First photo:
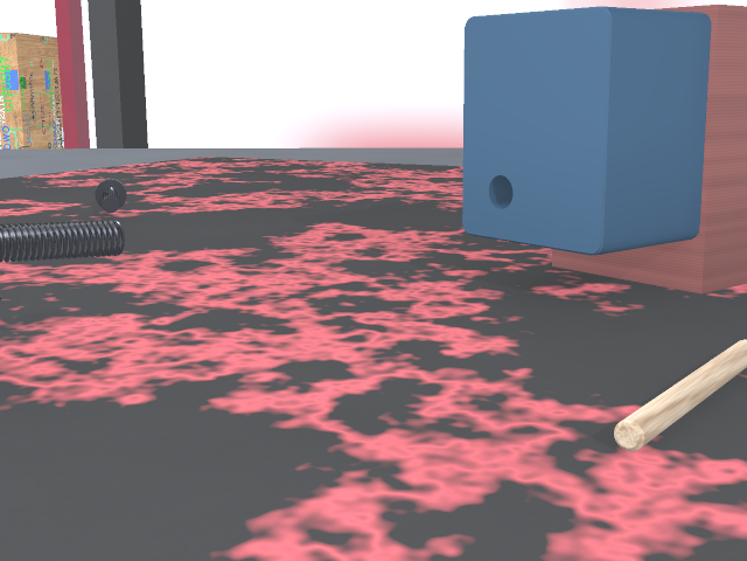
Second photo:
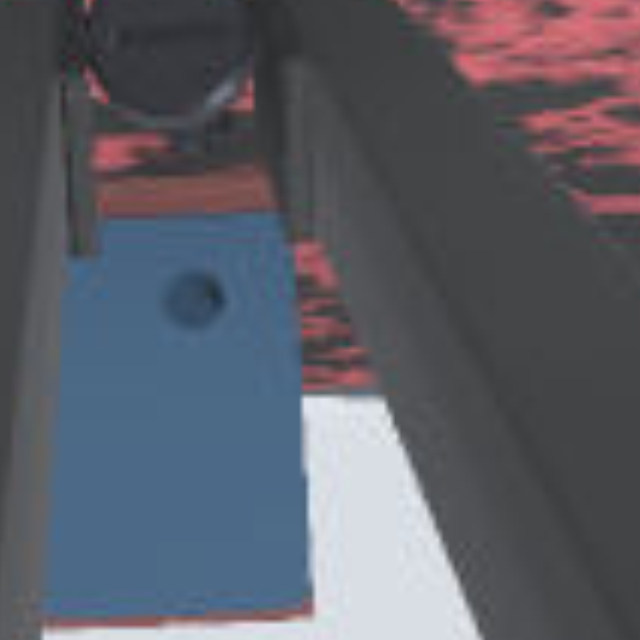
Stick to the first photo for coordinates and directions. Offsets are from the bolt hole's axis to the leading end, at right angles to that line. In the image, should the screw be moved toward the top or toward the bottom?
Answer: Top
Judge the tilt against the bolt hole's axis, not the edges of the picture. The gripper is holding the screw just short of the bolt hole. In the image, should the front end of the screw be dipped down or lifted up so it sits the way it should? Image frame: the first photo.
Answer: up
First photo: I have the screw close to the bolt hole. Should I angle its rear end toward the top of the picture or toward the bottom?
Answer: Bottom
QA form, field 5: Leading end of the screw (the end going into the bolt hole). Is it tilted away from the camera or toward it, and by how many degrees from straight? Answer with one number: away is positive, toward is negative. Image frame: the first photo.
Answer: 3°
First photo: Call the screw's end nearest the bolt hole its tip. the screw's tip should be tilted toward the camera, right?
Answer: yes
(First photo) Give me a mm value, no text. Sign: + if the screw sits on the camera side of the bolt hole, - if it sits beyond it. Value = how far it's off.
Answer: -1.7
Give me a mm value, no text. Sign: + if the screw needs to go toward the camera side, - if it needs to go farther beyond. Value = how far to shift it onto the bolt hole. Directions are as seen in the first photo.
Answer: 1.7
